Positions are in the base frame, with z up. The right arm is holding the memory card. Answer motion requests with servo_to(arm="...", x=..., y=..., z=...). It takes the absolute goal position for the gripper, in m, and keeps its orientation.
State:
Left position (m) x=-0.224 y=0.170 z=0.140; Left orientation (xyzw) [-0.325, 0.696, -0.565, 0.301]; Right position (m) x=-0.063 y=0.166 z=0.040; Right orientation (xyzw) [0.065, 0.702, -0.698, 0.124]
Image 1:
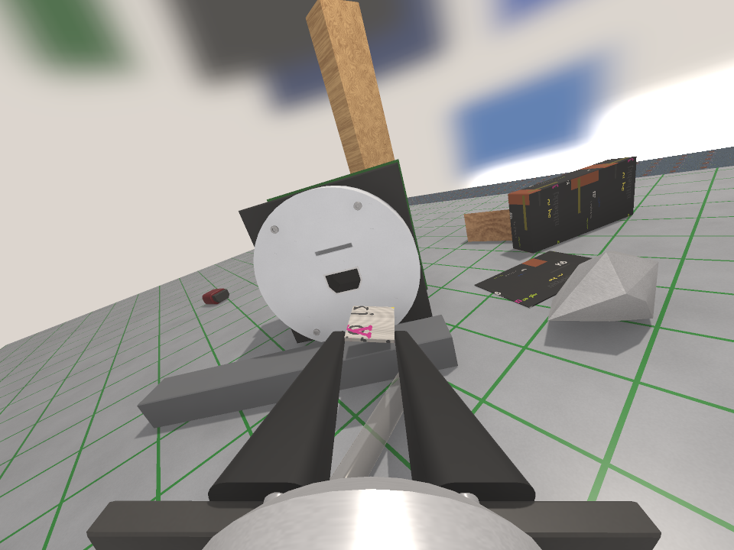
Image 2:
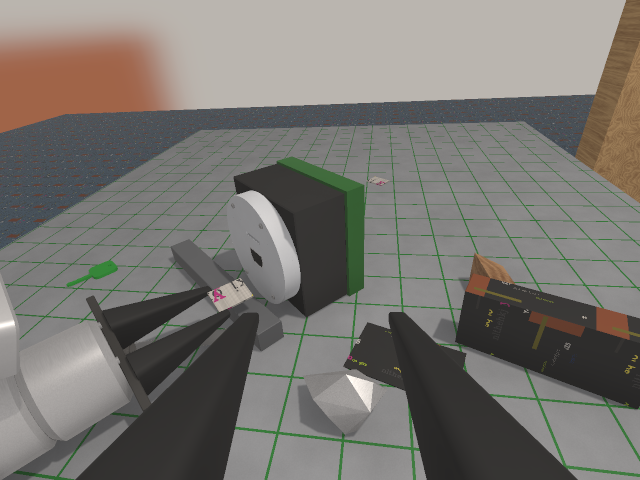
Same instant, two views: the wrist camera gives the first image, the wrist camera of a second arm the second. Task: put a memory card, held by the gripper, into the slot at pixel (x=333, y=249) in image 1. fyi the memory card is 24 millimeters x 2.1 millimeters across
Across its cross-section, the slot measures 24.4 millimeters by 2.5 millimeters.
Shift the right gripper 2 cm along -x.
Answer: servo_to(arm="right", x=-0.083, y=0.166, z=0.040)
